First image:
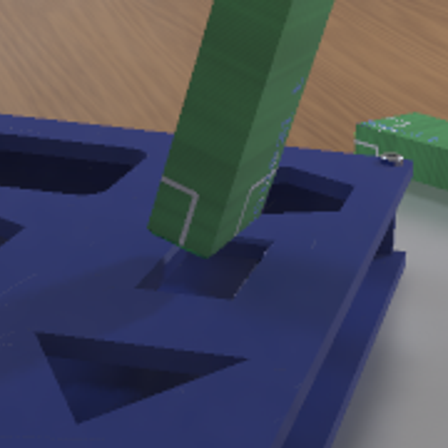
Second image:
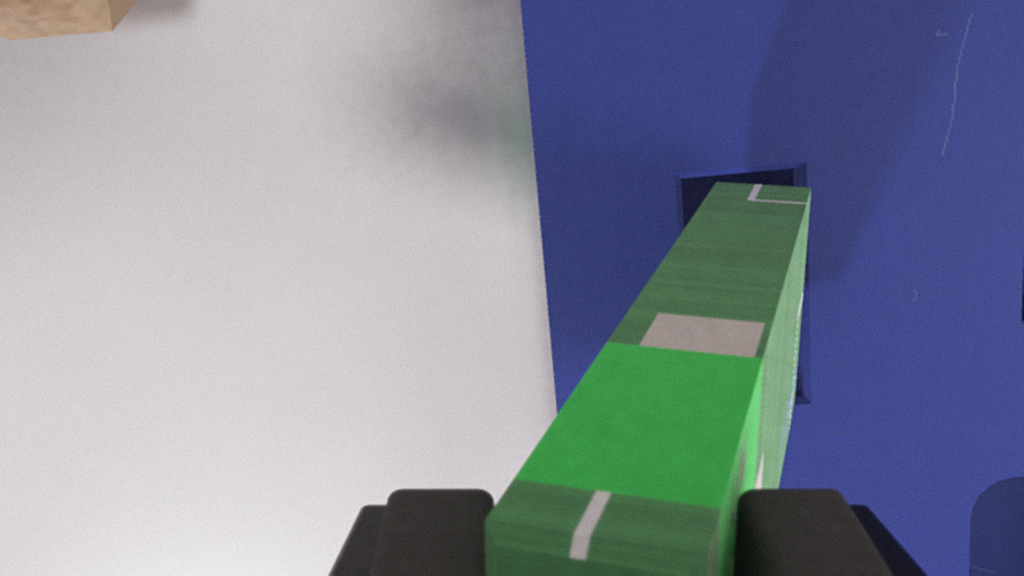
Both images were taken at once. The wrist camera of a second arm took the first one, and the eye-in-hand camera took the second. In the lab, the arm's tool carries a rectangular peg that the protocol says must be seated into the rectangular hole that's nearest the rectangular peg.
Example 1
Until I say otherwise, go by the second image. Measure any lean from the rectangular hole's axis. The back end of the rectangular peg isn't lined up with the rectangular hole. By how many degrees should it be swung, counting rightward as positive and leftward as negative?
+18°
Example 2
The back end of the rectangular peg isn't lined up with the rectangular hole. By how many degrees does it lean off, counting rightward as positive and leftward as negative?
-18°
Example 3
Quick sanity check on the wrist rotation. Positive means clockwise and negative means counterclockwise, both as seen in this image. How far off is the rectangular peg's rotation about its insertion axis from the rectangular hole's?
5°
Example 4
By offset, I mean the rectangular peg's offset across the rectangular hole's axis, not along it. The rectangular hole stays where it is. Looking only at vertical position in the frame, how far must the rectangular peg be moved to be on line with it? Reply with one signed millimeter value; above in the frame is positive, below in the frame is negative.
-2.5 mm
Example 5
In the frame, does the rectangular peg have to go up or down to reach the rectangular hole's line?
It has to go down in the frame.
